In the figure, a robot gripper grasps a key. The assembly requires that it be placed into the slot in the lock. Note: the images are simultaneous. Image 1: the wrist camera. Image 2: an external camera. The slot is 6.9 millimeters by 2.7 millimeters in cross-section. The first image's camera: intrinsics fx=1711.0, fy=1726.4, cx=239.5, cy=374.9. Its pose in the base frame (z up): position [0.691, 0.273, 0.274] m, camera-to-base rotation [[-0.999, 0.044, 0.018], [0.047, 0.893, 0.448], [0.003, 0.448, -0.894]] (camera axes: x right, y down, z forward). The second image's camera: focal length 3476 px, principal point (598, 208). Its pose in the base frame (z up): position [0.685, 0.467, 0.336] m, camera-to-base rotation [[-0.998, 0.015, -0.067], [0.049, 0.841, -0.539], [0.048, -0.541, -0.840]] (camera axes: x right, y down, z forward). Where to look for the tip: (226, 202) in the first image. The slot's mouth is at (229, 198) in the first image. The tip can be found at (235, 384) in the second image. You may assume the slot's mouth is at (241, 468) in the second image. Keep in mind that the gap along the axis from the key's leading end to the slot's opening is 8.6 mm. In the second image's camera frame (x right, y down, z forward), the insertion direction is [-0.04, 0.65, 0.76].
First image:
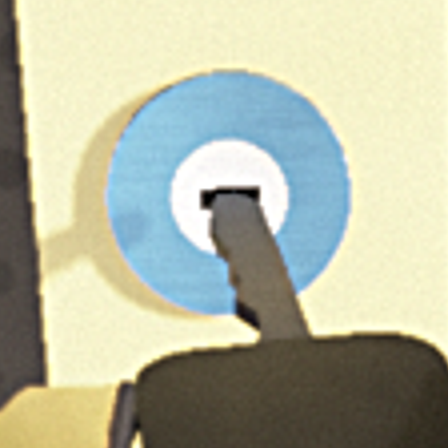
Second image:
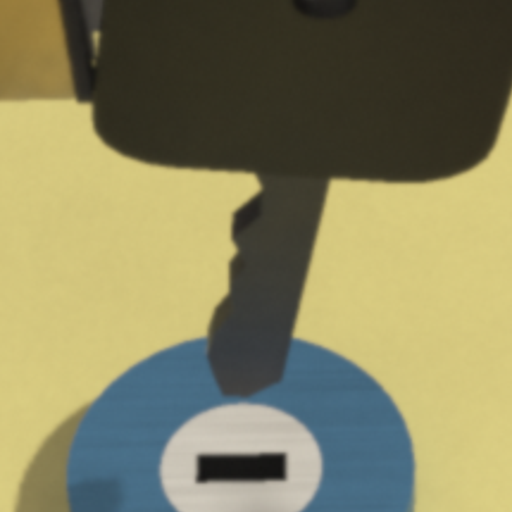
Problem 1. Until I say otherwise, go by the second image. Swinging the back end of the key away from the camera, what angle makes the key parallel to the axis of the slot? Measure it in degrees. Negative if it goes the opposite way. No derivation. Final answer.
+11
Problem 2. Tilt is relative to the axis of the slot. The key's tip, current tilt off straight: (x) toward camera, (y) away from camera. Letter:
y
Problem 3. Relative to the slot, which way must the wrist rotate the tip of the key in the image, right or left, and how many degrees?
Right, 7 degrees
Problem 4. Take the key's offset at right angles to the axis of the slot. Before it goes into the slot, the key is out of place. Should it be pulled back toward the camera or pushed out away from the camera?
Pulled back
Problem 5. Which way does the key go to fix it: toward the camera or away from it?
Toward the camera, 1.5 mm.
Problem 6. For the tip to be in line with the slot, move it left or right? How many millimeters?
0.0 mm
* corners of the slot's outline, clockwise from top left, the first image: (196, 187), (260, 184), (261, 209), (198, 212)
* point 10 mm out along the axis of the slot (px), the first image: (228, 220)
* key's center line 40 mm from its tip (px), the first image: (293, 392)
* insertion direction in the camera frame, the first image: [0.00, -0.32, 0.95]
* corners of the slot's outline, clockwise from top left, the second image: (196, 454), (286, 452), (286, 481), (195, 483)
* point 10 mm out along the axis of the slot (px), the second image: (236, 388)
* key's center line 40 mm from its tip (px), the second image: (297, 104)
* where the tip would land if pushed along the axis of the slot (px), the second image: (239, 452)
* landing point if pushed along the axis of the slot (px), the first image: (227, 184)
